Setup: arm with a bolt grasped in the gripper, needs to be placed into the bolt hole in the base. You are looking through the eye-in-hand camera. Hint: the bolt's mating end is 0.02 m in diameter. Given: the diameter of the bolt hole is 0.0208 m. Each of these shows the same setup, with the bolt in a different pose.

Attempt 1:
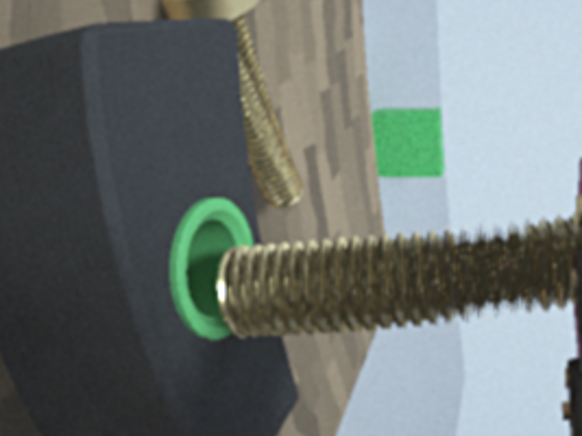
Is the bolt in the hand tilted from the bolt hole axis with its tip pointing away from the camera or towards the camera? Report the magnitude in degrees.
5 degrees towards
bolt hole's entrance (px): (221,269)

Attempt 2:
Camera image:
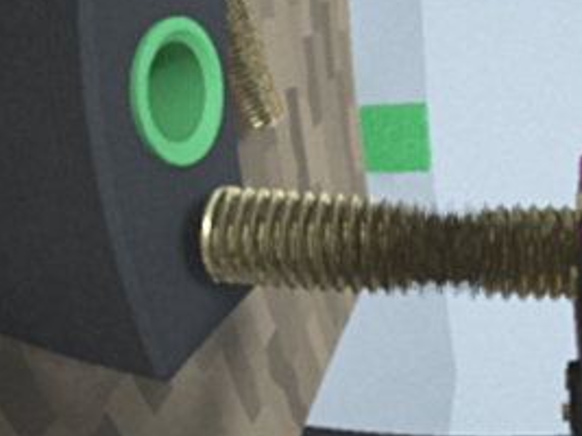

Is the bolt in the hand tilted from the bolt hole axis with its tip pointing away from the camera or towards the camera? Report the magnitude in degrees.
8 degrees towards
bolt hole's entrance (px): (185,90)

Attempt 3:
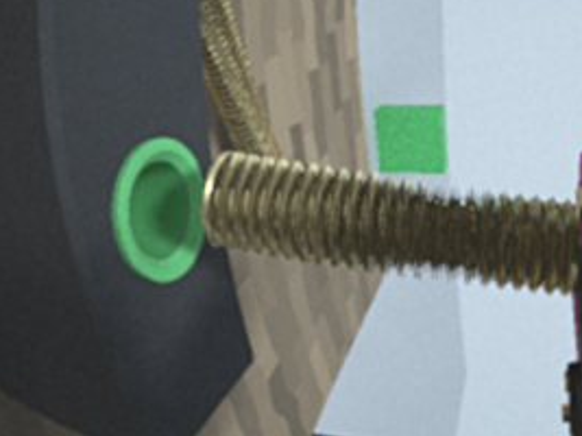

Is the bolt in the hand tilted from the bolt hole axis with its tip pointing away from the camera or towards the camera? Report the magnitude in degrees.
11 degrees towards
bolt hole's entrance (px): (167,210)

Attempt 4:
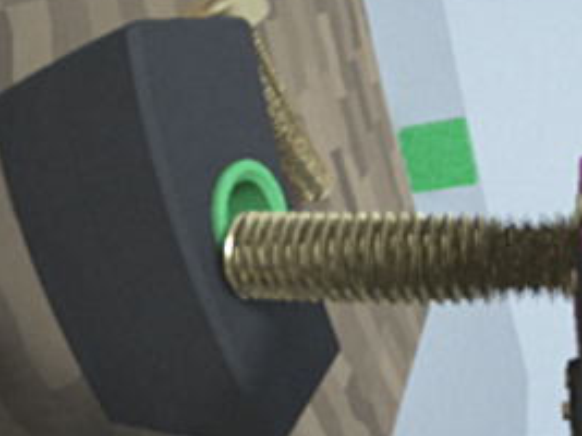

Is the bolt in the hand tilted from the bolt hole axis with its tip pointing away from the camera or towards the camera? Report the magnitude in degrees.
6 degrees towards
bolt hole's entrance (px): (257,220)

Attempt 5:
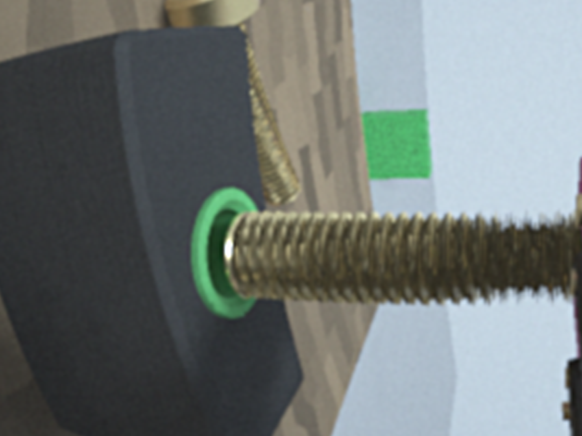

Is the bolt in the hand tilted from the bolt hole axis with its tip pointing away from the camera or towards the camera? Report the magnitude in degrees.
0 degrees
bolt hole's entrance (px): (235,253)

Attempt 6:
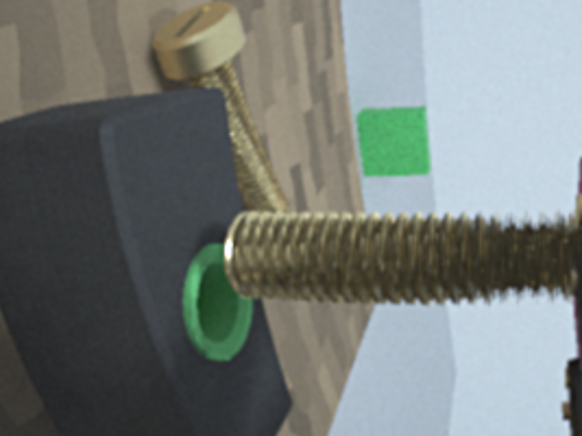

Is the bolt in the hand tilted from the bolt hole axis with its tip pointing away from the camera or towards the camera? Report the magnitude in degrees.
0 degrees
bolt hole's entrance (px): (224,302)

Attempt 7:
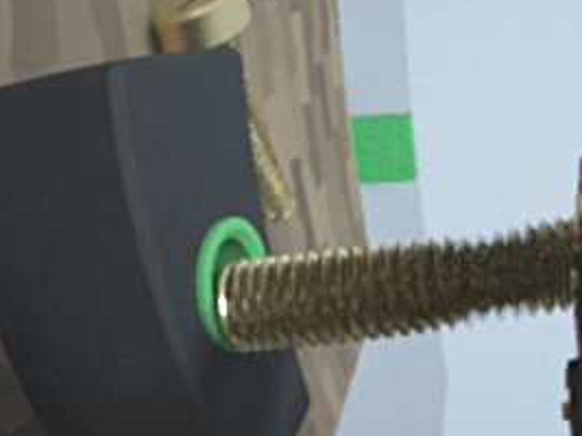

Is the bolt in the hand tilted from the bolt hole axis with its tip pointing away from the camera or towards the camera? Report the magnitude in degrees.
2 degrees towards
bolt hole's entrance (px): (240,284)

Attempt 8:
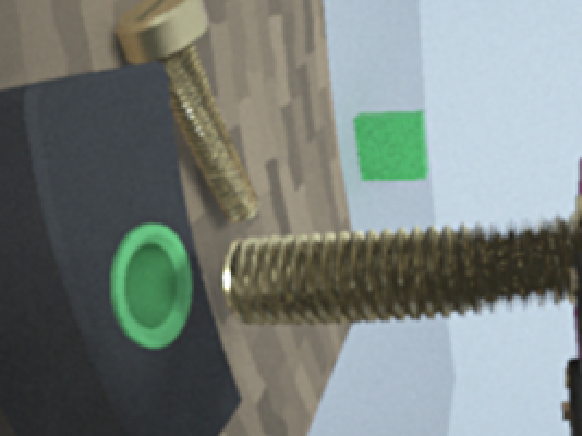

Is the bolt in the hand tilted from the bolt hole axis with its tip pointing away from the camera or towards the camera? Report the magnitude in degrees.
1 degree towards
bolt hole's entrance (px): (157,286)
